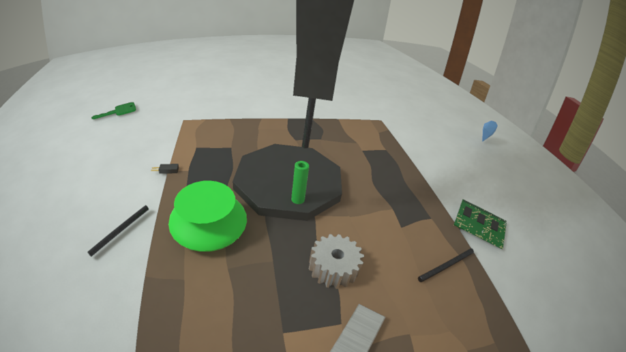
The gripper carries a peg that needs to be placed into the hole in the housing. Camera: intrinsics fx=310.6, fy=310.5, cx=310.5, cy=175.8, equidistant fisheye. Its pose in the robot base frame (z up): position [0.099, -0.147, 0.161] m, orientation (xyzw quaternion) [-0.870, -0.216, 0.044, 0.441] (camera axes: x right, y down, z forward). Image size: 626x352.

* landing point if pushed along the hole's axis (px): (302, 168)
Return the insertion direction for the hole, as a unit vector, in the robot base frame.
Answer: [0.00, 0.00, -1.00]
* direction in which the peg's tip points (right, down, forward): [-0.13, 0.79, 0.60]
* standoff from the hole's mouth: 17.0 mm
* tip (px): (305, 146)
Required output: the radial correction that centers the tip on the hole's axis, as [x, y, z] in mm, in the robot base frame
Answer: [-2.0, 3.5, 0.0]
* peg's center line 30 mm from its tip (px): (311, 103)
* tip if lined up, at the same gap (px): (304, 143)
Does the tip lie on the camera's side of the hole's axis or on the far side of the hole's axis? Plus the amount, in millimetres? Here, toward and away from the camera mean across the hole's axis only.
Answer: camera's side, 3.9 mm
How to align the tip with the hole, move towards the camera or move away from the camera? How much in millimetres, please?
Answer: away, 3.9 mm
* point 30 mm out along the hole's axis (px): (306, 125)
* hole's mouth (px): (302, 164)
